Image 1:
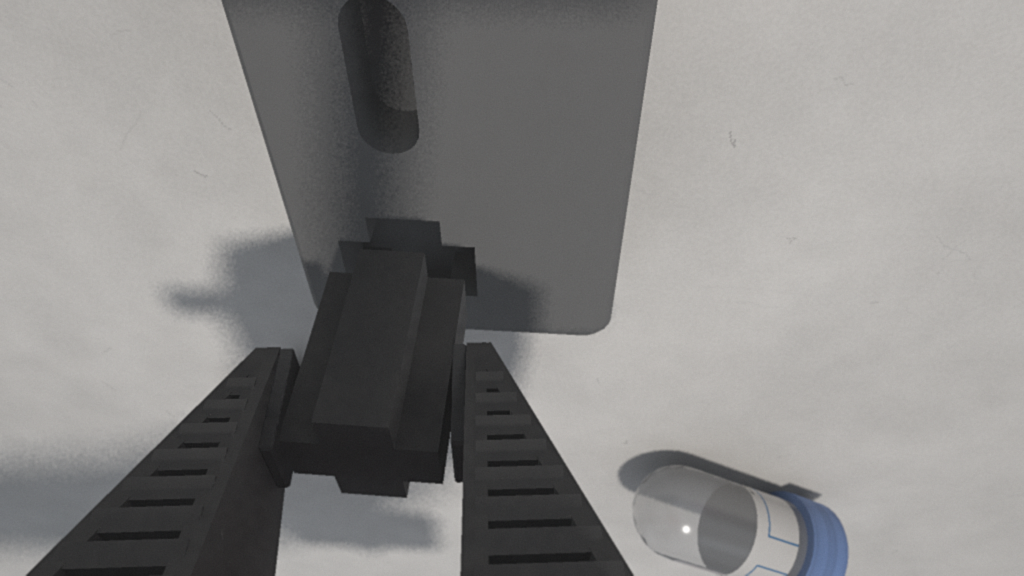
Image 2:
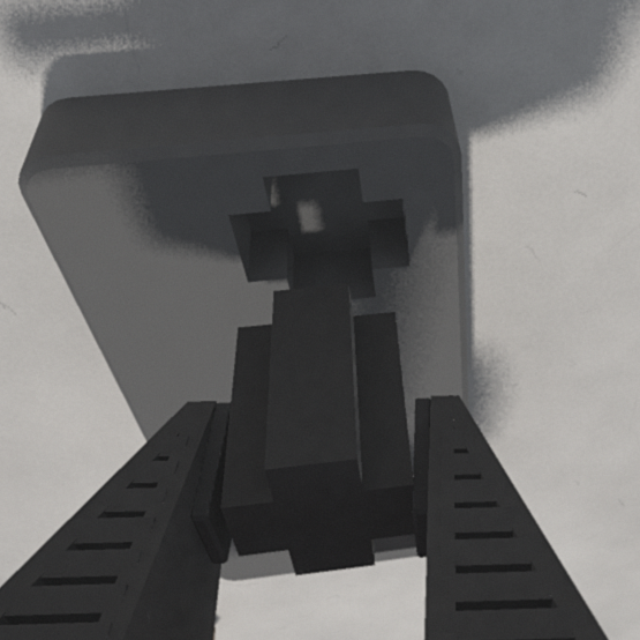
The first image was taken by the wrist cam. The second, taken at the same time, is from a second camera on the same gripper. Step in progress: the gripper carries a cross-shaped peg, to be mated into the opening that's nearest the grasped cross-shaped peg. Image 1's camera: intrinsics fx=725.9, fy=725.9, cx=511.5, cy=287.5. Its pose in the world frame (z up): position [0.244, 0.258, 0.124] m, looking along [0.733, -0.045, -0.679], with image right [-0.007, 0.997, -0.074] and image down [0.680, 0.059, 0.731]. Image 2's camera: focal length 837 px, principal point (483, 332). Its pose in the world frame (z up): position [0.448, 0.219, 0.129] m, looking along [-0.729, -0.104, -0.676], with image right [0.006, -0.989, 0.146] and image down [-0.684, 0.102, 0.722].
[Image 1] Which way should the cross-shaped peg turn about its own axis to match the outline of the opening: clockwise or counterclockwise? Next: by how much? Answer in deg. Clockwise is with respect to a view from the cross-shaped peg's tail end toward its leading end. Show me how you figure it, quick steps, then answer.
Across its leading end, its midline runs from (335, 291) to (465, 299)
Matched to the opening, that would run from (335, 291) to (465, 298)
So it's rolled about 1° clockwise
Final answer: 1 deg counterclockwise

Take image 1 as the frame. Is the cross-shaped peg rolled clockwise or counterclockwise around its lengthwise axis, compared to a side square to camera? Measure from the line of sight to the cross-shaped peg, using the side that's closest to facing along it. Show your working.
Across its leading end, its midline runs from (335, 291) to (465, 299)
Square to the camera, that would run from (334, 281) to (464, 309)
So it's rolled about 14° counterclockwise
Final answer: counterclockwise

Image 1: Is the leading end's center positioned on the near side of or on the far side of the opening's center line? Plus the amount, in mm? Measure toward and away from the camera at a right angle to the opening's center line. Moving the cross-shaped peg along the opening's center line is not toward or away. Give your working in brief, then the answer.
Image 1: leading end at (400, 295), opening at (409, 269)
Image 2: leading end at (322, 345), opening at (323, 241)
Let g be the gap along the axis, d the offset away from image 1's camera, and s the offset to the right in image 1
s ≈ -0.6 mm
In image 1 it looks 5.2 mm out along the axis: 0.73 g + 0.68 d = 5.2
In image 2 it looks 16.9 mm out along the axis: 0.64 g - 0.76 d - 0.11 s = 16.9
Solving: g = 15.6 mm, d = -9.1 mm
Final answer: 9.1 mm to the near side

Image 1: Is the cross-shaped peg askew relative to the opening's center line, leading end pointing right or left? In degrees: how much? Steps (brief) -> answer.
Leading end at (400, 295)
30 mm back along its center line: (368, 438)
If it were straight, that would be at (367, 432)
The difference has a component of 2.6 px right
At about 6.25 px/mm, that's 2.6 / 6.25 = 0.4 mm
Its tail end leans asin(0.4 / 30) = 1° that way, so its leading end points left
Final answer: 1 deg left

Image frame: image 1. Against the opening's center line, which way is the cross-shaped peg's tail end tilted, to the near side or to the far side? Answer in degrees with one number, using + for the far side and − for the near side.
3

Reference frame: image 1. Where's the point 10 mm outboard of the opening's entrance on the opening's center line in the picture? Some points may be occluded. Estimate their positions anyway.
(401, 304)

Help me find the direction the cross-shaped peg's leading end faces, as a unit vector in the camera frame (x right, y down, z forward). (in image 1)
[0.08, -0.77, 0.63]

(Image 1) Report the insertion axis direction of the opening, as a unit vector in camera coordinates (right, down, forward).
[0.07, -0.73, 0.68]

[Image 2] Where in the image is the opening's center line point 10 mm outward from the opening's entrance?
(324, 282)

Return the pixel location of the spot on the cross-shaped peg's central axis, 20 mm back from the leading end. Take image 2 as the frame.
(323, 439)

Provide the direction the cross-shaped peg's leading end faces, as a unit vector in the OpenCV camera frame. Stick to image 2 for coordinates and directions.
[-0.15, -0.68, 0.72]

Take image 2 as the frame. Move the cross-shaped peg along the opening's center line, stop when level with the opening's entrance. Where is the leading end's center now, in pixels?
(320, 281)

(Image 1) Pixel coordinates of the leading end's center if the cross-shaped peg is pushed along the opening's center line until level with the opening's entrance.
(413, 239)
